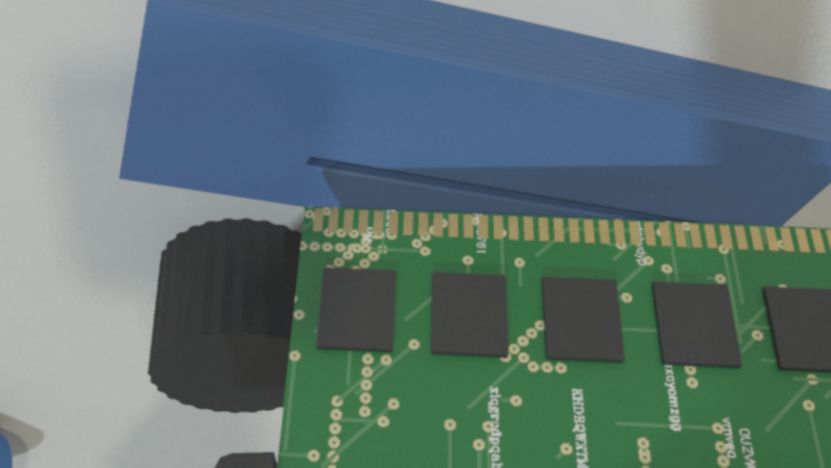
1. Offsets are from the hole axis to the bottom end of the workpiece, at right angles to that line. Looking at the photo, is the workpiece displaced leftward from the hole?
No

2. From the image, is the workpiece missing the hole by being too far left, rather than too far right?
No

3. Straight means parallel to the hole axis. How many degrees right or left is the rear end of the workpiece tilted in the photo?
6° left.

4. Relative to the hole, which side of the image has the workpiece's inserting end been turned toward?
Right

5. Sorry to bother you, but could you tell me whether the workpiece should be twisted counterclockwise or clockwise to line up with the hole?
Clockwise

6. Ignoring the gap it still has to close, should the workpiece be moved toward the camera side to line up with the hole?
No

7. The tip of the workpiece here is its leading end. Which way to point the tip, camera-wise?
Away from the camera.

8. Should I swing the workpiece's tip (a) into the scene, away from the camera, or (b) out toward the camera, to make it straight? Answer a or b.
a
